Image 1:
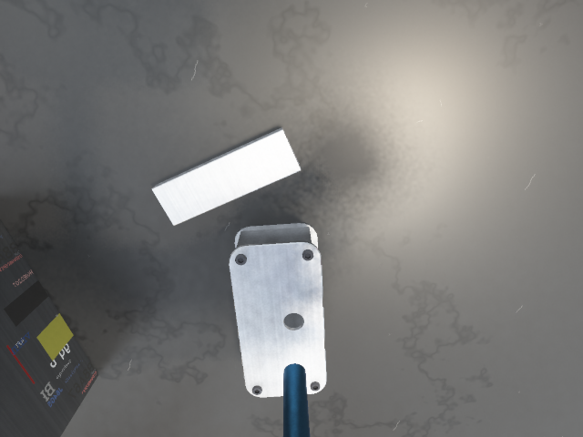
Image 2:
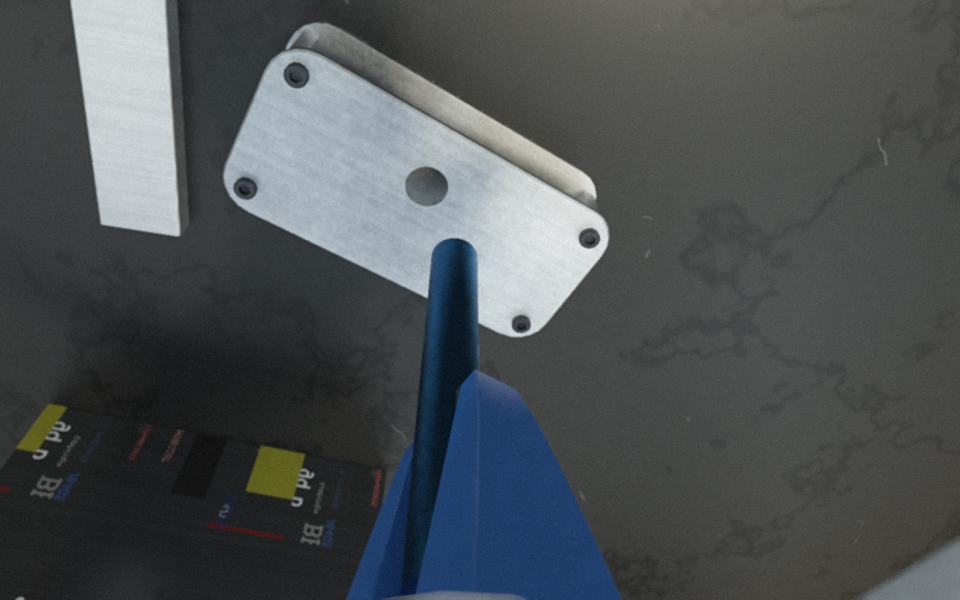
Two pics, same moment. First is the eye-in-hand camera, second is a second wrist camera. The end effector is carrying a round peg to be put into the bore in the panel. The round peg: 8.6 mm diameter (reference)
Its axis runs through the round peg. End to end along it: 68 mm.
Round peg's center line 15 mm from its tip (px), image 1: [295, 404]
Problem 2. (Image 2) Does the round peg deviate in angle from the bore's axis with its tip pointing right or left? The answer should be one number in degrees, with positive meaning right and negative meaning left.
0
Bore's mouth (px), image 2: [426, 186]
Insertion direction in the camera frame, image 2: [-0.01, -0.57, 0.82]
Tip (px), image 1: [294, 372]
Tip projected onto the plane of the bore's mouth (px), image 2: [456, 205]
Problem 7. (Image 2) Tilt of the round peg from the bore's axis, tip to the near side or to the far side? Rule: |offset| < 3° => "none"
none
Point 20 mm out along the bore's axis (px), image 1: [294, 354]
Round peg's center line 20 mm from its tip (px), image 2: [451, 322]
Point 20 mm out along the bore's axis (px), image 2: [420, 234]
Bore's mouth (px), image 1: [293, 321]
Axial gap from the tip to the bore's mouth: 21.2 mm
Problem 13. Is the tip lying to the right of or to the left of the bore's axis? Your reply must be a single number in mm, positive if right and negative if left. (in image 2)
6.6
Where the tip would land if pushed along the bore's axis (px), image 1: [293, 336]
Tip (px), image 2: [454, 258]
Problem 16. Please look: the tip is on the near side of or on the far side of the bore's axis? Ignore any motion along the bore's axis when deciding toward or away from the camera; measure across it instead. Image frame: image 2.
Far side
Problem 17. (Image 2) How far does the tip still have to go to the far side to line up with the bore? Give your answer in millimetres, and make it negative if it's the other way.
-3.7
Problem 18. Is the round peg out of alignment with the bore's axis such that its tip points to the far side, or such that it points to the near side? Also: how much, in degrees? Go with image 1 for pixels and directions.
0°
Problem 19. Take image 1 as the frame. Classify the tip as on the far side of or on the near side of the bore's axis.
Far side
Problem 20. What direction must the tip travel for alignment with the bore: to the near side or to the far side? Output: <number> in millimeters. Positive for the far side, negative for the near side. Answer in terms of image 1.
-7.6
